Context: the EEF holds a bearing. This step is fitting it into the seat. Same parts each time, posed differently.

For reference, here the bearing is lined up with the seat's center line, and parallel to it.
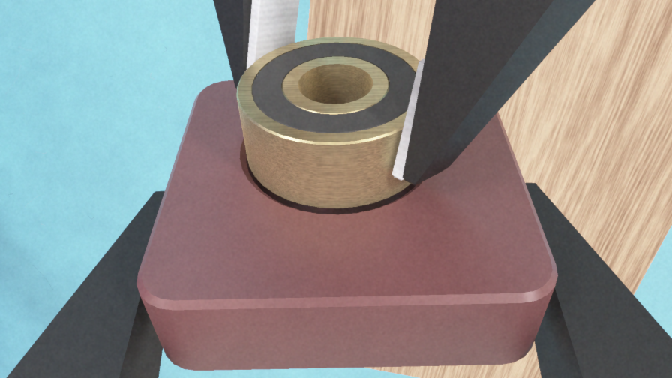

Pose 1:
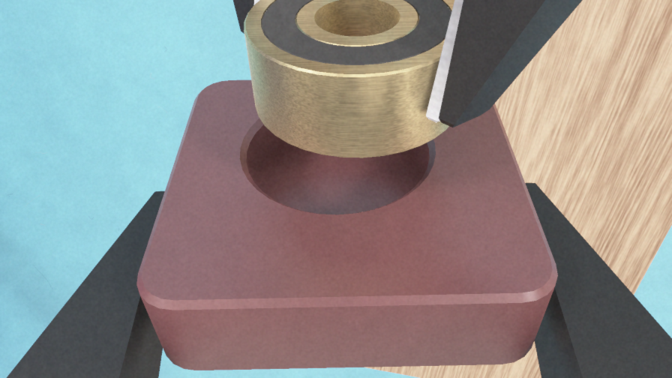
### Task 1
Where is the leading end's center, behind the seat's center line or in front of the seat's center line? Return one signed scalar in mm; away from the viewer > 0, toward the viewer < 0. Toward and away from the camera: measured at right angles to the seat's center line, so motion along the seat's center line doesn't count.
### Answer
-4.3
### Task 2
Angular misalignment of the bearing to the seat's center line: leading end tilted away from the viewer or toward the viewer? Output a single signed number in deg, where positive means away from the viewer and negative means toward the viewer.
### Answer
0
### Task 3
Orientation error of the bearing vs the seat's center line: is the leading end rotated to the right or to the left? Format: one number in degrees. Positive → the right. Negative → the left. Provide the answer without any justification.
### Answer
0
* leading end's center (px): (357, 93)
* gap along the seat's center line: 15.3 mm

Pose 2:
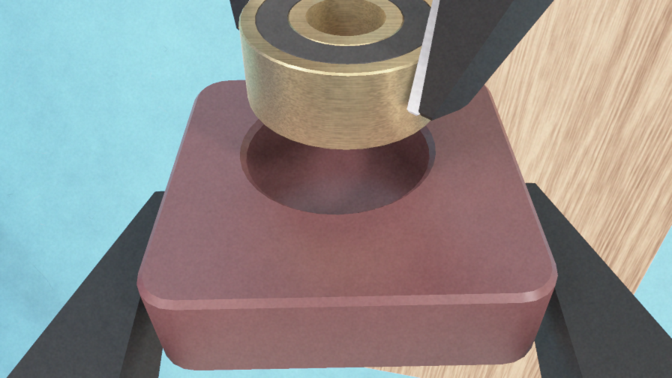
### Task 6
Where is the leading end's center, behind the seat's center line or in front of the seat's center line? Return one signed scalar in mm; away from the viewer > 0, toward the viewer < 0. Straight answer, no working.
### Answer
1.7
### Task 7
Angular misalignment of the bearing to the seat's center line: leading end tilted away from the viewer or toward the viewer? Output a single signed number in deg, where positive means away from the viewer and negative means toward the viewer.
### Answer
2
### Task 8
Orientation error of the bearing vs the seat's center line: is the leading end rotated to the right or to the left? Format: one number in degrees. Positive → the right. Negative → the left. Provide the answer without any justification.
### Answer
-2
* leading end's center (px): (344, 87)
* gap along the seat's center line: 12.8 mm

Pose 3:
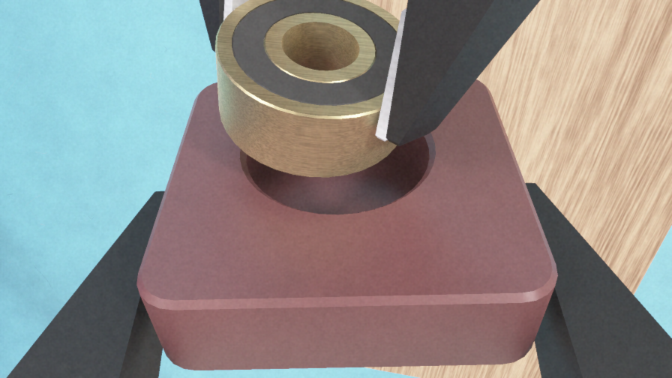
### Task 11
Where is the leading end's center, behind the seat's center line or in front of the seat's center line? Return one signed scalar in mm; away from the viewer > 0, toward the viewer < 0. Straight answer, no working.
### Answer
2.8
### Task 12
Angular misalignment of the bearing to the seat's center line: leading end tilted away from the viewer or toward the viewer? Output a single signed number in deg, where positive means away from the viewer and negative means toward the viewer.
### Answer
9
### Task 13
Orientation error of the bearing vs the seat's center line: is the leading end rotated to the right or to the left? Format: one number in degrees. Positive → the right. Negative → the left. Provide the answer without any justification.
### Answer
-8
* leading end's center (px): (313, 106)
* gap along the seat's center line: 8.0 mm

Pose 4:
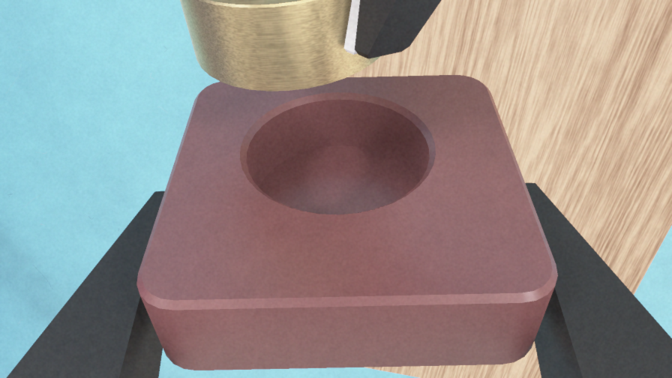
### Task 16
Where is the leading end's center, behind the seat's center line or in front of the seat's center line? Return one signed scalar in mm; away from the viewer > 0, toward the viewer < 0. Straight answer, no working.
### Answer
6.7
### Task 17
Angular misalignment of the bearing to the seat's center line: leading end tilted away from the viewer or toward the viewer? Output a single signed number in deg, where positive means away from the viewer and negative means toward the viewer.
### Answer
0
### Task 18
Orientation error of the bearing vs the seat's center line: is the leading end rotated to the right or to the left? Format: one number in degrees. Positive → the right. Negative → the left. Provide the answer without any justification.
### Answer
3
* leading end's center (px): (293, 36)
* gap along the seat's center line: 21.2 mm

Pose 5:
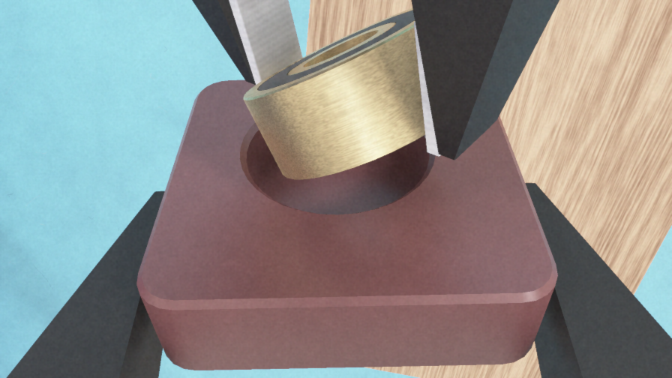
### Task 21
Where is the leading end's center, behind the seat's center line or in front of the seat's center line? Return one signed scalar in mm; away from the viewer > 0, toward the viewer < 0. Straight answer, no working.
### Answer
-10.0
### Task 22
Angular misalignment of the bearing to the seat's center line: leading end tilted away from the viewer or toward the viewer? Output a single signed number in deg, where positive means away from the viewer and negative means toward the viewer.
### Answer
-22
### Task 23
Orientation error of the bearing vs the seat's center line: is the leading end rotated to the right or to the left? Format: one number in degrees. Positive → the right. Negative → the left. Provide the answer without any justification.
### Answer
24
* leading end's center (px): (375, 125)
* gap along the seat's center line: 12.2 mm

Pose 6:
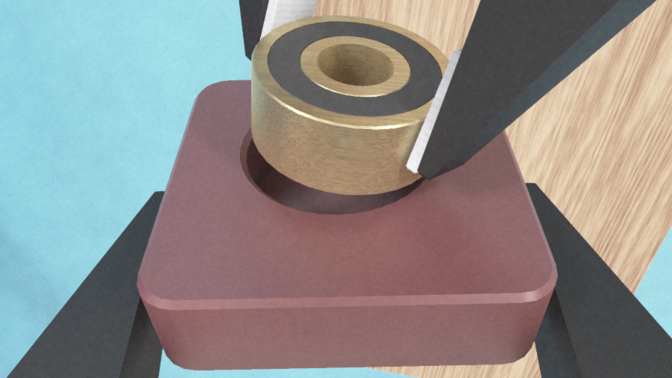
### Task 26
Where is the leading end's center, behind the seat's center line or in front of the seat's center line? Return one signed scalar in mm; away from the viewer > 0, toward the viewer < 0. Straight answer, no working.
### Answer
-1.5
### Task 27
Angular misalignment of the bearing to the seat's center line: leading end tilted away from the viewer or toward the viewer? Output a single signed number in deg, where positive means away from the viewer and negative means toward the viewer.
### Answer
1
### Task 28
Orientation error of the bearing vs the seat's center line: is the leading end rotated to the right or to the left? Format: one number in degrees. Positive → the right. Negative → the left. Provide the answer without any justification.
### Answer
-7
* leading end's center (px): (346, 129)
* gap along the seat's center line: 5.3 mm
